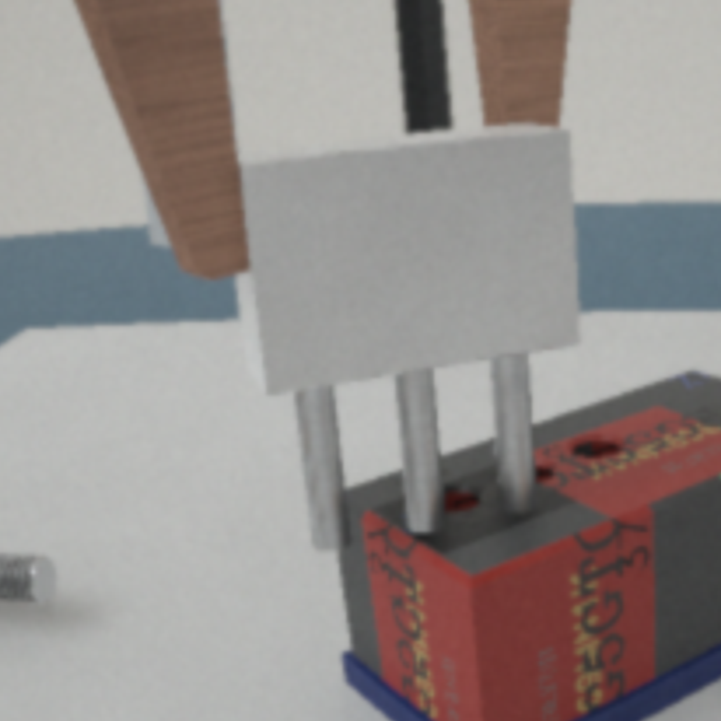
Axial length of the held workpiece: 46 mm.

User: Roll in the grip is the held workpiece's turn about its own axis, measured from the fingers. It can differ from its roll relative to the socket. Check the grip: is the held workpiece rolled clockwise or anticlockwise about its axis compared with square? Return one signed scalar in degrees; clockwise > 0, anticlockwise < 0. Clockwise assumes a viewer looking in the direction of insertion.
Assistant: +19

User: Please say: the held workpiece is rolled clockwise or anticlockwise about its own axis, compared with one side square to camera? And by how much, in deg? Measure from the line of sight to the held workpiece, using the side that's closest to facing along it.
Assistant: anticlockwise, 16°

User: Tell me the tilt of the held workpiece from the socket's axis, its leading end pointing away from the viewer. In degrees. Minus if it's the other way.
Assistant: -4

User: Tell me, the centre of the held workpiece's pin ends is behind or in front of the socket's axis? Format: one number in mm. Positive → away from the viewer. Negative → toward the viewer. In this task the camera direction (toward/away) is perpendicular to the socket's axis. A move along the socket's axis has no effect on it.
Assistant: -14.9

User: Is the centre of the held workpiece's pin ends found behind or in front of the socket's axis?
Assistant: in front

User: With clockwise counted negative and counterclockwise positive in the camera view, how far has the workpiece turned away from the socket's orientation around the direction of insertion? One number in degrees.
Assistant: -15°

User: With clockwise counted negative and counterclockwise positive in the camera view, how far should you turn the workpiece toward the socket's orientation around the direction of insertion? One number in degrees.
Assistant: +15°
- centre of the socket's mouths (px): (527,470)
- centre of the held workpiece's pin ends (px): (427,524)
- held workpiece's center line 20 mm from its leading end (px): (413,366)
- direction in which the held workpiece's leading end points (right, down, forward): [0.06, 0.94, 0.34]
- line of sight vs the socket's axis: 66°
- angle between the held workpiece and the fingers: 3°
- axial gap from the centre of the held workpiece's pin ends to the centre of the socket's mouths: 0.7 mm
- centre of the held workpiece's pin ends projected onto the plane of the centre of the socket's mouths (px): (427,529)
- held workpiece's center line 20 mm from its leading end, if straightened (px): (411,370)
